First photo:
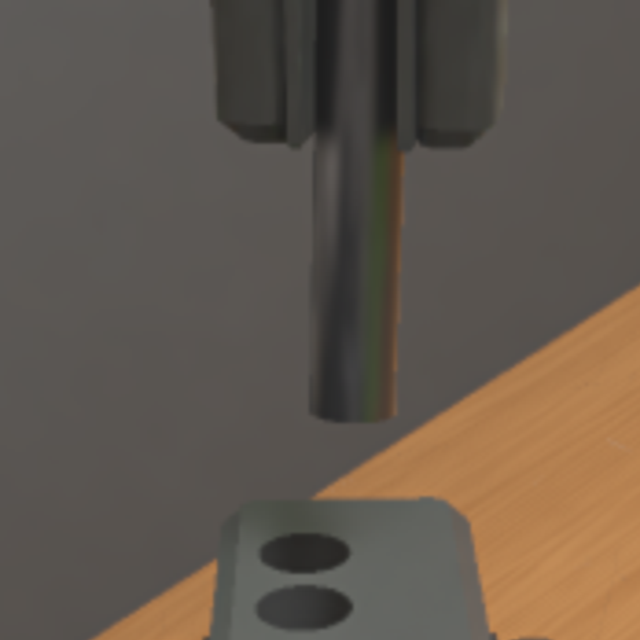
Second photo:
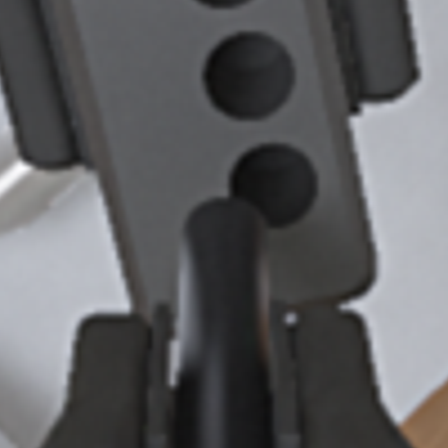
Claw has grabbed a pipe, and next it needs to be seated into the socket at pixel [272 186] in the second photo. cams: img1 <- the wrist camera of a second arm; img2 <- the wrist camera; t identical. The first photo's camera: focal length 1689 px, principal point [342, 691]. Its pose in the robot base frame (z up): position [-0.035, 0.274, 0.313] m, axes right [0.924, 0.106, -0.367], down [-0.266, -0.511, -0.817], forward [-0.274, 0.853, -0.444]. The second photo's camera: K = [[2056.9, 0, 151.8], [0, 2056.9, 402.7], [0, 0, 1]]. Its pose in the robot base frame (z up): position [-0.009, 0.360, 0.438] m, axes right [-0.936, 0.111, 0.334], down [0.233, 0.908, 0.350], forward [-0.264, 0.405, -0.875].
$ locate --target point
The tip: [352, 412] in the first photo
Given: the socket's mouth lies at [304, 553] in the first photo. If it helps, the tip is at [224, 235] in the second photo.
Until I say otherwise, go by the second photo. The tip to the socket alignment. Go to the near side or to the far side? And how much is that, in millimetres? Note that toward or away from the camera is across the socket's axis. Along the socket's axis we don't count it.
Far side, 0.5 mm
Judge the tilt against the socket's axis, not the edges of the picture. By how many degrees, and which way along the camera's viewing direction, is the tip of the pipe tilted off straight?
6.8° toward the camera
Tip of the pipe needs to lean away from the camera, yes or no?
Yes
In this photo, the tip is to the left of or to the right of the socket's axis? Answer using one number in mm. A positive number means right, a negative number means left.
-5.0
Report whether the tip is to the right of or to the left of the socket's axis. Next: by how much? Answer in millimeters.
Left, 5.0 mm
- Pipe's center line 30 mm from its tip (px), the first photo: [361, 79]
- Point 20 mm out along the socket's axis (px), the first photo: [299, 363]
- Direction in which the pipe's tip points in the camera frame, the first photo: [-0.02, 0.91, 0.41]
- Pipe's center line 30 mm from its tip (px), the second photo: [223, 397]
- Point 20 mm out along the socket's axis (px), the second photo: [279, 253]
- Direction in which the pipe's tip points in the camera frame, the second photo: [0.03, -0.52, 0.86]
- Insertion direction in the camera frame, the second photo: [0.02, -0.41, 0.91]
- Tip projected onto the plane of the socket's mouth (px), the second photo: [223, 184]
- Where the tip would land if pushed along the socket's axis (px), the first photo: [353, 557]
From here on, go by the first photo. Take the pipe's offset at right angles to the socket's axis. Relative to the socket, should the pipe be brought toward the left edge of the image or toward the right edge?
It should be brought toward the left edge.
